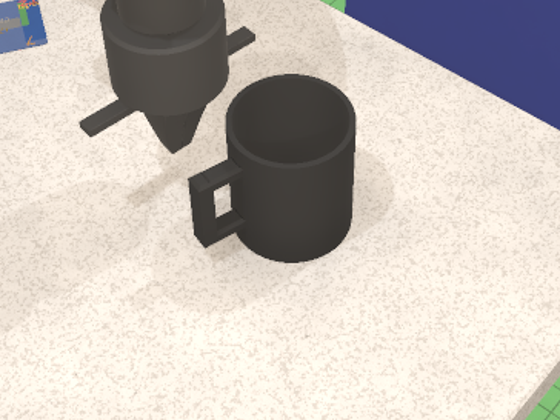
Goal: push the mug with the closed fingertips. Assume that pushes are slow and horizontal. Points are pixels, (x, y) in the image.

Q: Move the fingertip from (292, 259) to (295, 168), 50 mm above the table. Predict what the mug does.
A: It slides, and turns counterclockwise by about 30° (seen from above).
